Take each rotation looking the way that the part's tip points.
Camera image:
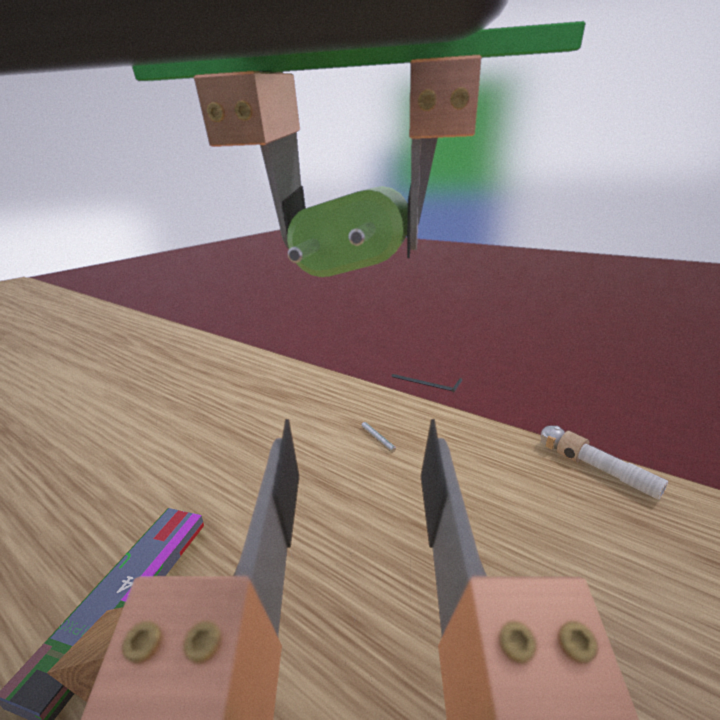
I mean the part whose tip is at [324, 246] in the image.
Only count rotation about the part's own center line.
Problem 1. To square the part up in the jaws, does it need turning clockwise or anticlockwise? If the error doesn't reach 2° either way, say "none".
Anticlockwise
